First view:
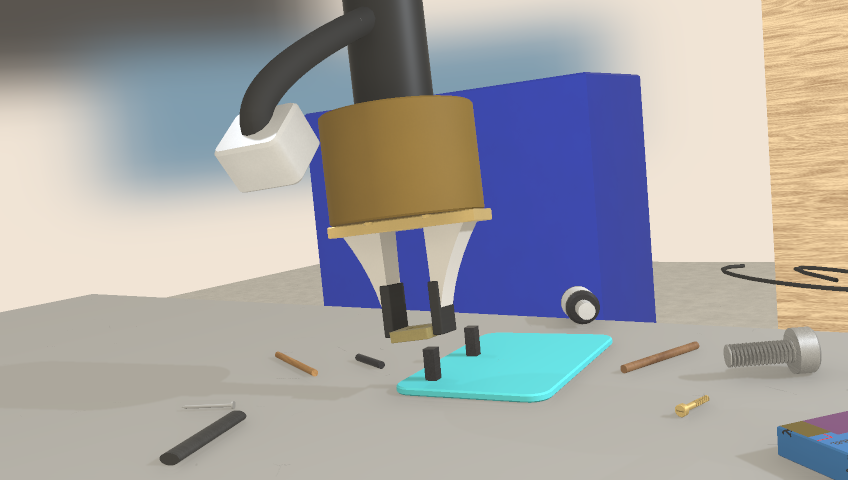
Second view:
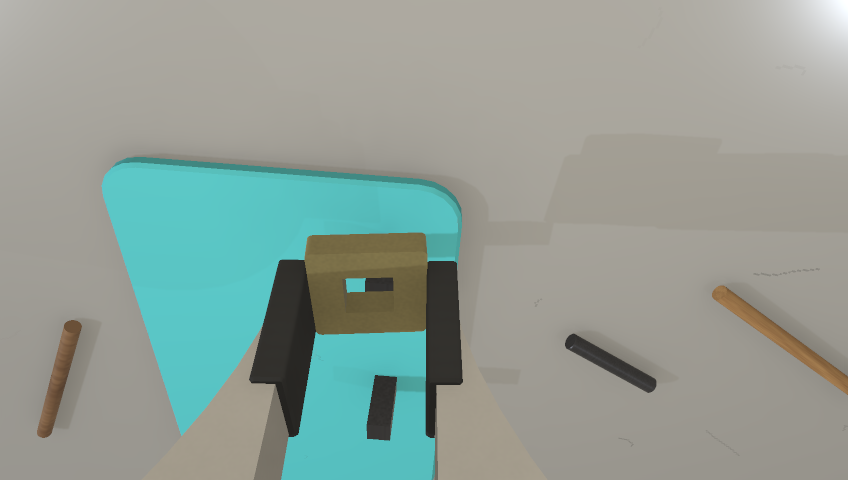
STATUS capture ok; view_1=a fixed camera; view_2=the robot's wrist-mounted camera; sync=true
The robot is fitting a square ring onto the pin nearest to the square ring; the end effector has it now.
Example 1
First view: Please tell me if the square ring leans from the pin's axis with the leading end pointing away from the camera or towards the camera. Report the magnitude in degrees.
6 degrees towards

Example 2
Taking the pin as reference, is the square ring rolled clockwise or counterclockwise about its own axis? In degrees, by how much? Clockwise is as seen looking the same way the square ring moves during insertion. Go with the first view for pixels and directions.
2 degrees counterclockwise

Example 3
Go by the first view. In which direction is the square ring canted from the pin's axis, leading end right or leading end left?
Right

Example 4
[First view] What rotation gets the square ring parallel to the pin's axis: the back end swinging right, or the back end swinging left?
Right

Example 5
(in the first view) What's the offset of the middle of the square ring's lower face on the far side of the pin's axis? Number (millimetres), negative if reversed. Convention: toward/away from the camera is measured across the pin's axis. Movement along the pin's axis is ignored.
-12

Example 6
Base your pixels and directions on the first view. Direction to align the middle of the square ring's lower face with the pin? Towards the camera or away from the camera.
Away
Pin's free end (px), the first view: [430, 347]
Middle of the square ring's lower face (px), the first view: [419, 337]
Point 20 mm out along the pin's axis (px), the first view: [427, 311]
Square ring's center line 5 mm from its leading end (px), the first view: [417, 328]
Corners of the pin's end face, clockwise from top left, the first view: [422, 349], [428, 346], [438, 346], [433, 349]
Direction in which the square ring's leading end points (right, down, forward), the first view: [0.17, 0.99, -0.01]
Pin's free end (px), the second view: [379, 294]
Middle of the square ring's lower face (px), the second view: [369, 275]
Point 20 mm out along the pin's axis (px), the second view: [366, 363]
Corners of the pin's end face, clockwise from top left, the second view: [364, 282], [394, 284], [393, 306], [365, 303]
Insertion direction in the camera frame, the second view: [0.07, -0.61, 0.79]
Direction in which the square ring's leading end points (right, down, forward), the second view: [-0.05, -0.66, 0.75]
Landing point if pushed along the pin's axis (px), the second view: [375, 247]
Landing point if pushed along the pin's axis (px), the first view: [420, 354]

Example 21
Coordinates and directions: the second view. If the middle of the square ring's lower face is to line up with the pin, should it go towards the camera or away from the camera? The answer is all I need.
Away

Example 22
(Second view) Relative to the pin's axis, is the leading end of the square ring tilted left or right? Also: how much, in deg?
7 degrees left

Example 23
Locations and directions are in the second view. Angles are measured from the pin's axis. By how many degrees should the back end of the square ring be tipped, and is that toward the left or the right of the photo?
7°, toward the left.
